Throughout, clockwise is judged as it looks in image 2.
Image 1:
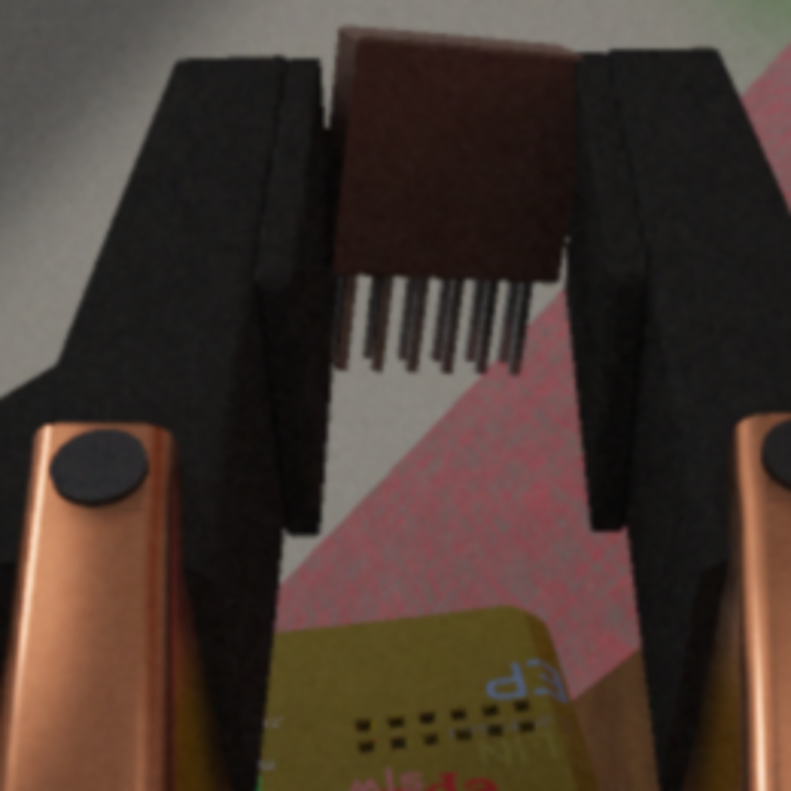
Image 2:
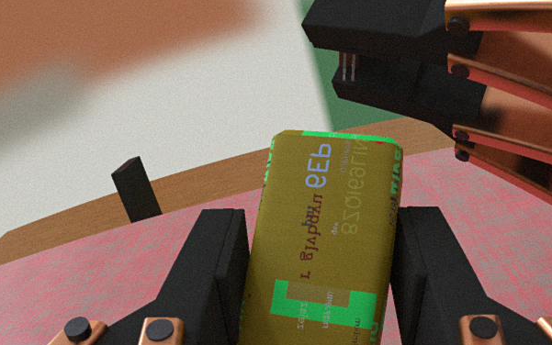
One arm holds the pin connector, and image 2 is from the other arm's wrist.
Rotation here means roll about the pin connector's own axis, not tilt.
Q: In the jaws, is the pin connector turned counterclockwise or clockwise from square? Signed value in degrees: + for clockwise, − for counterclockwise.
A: +16

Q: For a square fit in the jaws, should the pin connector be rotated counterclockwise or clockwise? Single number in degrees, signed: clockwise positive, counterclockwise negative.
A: -16

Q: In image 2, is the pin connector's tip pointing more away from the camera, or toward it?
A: toward
